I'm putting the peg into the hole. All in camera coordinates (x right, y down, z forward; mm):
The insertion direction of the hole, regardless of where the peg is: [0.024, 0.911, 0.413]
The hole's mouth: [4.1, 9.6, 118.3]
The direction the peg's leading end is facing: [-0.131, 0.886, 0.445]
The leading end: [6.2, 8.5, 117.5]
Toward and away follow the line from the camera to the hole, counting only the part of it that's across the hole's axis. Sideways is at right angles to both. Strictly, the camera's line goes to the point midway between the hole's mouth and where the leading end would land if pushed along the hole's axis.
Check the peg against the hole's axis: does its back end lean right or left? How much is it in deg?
9 degrees right
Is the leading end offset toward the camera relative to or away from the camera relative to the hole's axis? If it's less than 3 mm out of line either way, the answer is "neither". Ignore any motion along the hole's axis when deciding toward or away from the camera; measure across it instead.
neither
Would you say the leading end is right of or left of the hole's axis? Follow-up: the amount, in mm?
2.1 mm right
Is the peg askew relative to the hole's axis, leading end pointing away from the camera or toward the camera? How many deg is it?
2 degrees away
